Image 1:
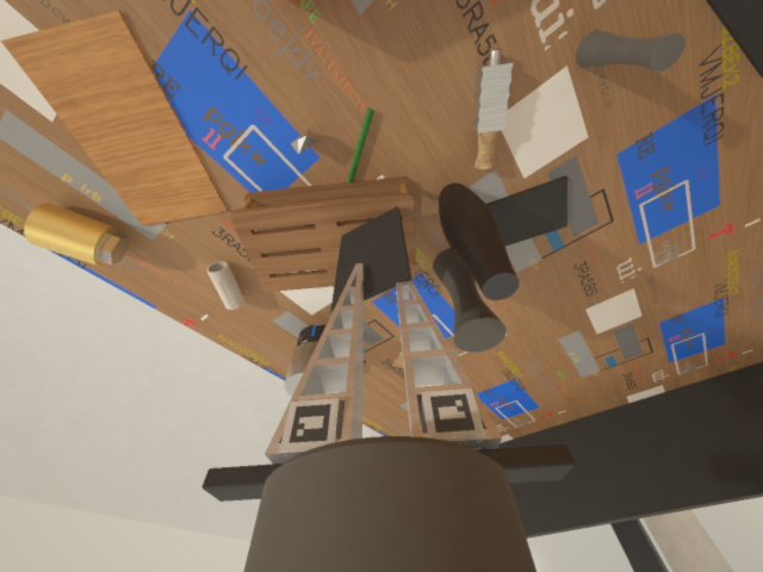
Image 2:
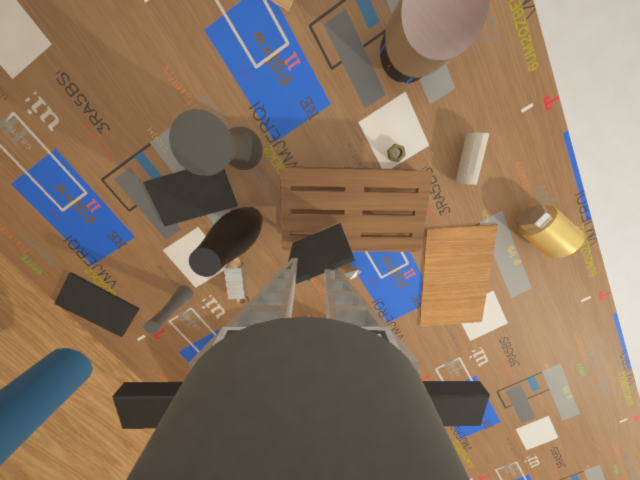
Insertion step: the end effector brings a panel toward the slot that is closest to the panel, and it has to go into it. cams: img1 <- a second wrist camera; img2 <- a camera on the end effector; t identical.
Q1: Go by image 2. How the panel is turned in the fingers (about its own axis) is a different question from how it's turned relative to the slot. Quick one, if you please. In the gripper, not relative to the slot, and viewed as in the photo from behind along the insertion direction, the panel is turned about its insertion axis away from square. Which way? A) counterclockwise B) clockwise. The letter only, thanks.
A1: A
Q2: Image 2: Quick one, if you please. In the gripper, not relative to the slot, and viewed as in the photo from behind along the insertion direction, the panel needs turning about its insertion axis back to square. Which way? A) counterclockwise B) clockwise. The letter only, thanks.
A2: B
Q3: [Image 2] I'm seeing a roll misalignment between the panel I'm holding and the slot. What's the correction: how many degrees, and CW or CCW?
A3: 24° CW
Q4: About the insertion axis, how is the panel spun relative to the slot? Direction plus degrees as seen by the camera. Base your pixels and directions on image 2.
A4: CCW 24°
